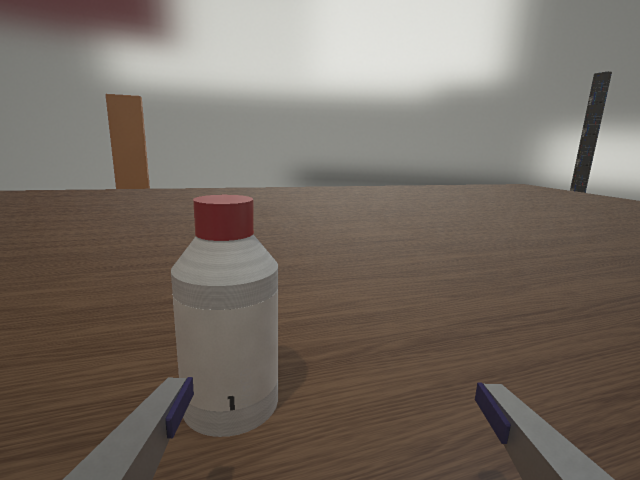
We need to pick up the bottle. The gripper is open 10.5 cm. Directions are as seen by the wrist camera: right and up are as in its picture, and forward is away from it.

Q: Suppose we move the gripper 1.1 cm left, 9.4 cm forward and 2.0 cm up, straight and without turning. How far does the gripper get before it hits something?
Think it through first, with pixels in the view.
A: Path of the gripper's tip: (335, 387) to (312, 295)
Height above the table: 5.5 cm to 4.9 cm
After 3.4 cm, a finger hits the bottle at (209, 347).
Answer: About 3.4 cm

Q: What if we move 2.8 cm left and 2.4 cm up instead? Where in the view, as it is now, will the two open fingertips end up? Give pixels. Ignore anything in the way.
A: (117, 320) and (400, 327)
